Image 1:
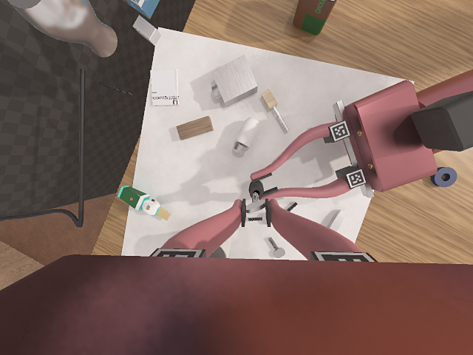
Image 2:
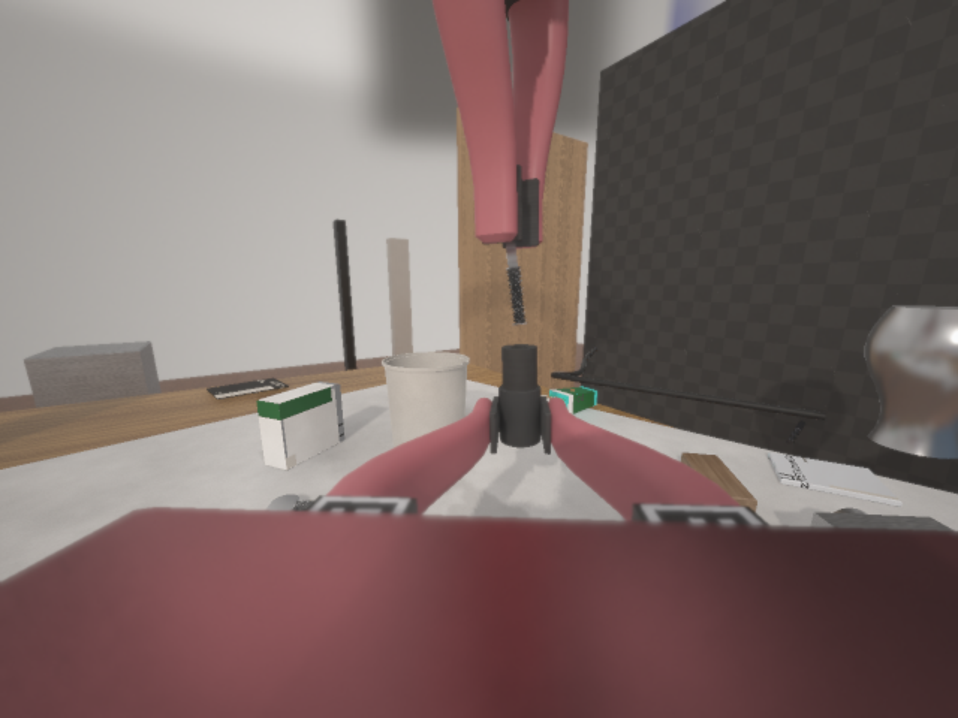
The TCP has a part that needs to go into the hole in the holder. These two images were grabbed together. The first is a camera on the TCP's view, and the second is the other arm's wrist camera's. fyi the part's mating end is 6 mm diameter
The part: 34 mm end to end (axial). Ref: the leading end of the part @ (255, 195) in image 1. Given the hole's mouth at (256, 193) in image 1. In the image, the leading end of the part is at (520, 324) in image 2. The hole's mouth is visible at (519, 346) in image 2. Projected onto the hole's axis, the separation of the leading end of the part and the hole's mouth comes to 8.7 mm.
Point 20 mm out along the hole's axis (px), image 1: (256, 198)
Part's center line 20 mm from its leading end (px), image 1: (255, 203)
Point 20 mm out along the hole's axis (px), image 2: (518, 294)
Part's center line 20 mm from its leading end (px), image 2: (513, 272)
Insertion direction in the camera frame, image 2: [0.03, 0.98, 0.21]
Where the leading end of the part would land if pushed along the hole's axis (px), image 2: (520, 346)
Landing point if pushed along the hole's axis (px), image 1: (255, 193)

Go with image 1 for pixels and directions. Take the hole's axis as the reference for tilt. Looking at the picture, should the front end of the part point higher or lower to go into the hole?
lower

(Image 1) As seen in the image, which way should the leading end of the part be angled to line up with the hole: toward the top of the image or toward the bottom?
bottom

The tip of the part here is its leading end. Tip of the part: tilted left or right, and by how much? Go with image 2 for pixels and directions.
Right by 6°
